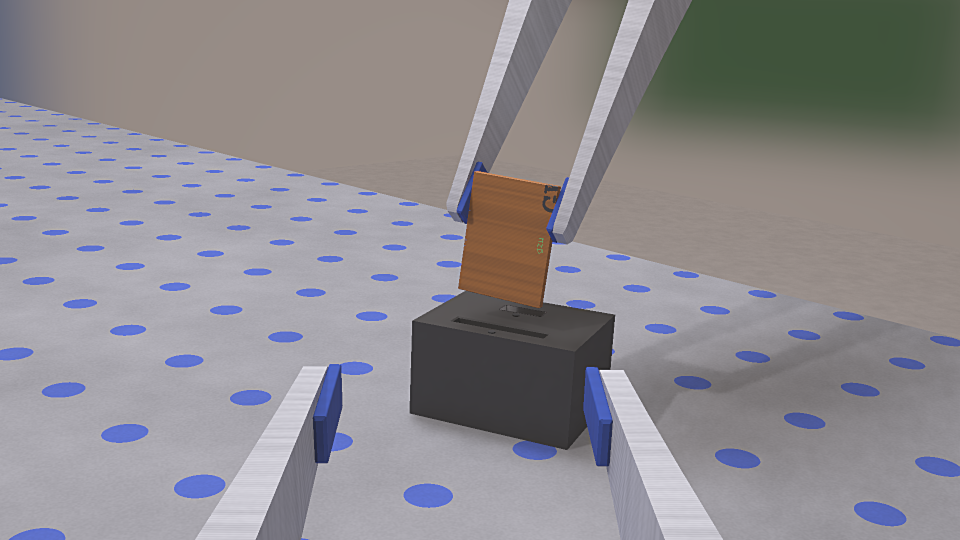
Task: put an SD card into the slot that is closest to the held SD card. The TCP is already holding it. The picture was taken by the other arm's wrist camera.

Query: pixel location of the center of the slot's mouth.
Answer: (499, 327)

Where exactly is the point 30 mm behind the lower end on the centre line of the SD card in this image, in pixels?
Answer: (515, 186)

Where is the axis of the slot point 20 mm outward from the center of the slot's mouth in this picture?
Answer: (503, 254)

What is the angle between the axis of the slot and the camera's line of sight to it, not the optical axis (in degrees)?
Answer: 72 degrees

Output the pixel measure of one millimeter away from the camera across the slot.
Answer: 1.2

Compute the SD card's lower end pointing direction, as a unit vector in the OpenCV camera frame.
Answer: [-0.14, 0.97, 0.18]

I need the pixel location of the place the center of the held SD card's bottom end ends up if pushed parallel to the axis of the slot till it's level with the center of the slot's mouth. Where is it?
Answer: (497, 326)

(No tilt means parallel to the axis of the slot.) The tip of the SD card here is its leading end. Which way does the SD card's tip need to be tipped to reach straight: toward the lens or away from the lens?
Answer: Away from the lens, by 5°.

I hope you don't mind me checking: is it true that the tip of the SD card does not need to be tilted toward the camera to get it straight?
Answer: Yes

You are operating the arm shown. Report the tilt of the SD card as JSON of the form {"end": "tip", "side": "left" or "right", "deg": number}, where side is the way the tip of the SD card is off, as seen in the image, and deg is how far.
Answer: {"end": "tip", "side": "left", "deg": 5}

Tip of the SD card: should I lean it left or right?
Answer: Right.

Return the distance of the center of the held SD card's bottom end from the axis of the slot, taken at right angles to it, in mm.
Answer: 0.8 mm
